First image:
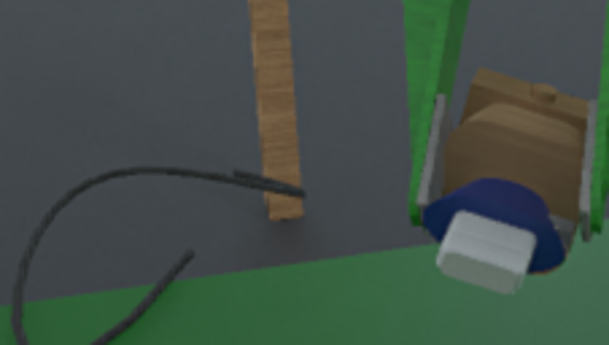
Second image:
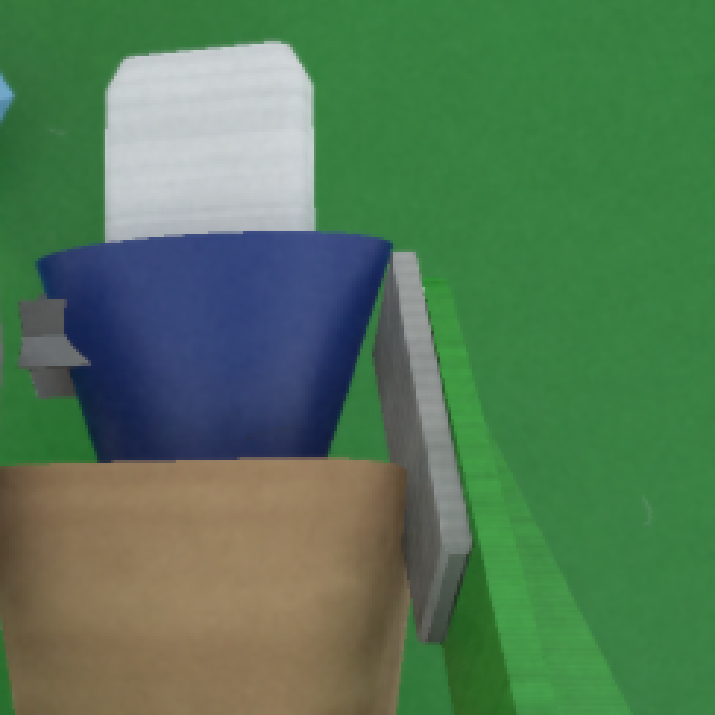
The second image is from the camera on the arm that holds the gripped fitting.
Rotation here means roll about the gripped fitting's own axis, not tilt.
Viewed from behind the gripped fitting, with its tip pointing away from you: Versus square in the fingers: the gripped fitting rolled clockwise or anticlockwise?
Anticlockwise
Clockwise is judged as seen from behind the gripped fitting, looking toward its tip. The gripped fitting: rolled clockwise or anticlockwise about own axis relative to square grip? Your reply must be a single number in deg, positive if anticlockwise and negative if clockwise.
+17
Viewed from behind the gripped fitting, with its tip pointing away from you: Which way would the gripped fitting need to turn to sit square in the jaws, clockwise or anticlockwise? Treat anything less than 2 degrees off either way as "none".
Clockwise
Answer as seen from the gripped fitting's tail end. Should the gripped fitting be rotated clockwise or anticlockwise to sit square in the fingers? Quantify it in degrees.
17 degrees clockwise
